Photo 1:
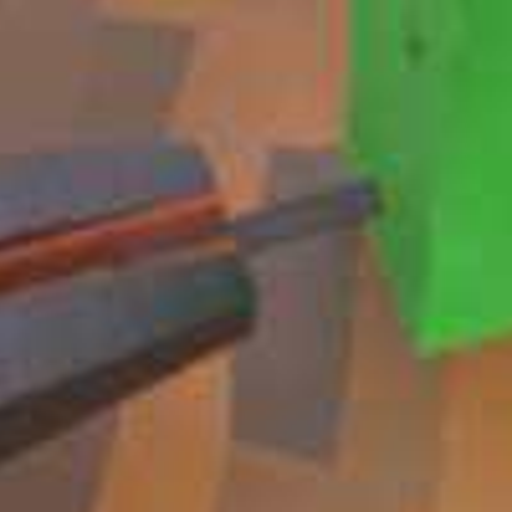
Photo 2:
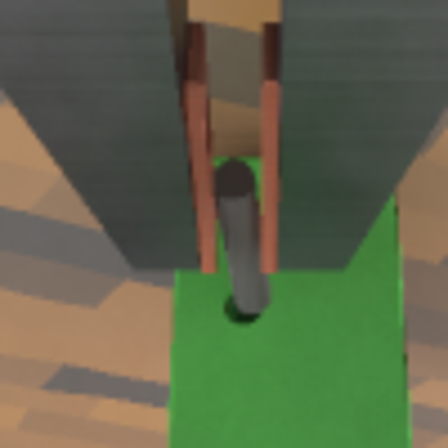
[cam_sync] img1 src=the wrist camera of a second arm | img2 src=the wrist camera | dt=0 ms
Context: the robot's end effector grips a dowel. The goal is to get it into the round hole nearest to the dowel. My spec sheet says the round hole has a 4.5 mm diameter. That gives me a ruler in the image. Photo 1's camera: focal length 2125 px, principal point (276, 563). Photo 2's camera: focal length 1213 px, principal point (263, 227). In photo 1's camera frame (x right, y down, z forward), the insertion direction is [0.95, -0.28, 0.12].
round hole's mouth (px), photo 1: (402, 197)
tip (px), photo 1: (375, 195)
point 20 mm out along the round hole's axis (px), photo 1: (223, 247)
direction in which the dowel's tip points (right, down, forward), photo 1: [0.93, -0.31, 0.20]
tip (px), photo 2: (253, 297)
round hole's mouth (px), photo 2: (243, 307)
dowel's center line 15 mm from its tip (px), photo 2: (243, 242)
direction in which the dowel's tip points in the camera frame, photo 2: [0.06, 0.43, 0.90]
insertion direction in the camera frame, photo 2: [0.00, 0.48, 0.88]
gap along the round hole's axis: 2.6 mm
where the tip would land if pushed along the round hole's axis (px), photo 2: (253, 307)
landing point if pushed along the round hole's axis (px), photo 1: (399, 189)
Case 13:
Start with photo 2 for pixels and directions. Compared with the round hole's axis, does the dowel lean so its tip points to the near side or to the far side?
far side
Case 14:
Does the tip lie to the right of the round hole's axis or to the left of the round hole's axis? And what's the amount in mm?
1.1 mm right
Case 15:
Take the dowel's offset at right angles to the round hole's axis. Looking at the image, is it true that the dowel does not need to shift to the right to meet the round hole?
Yes
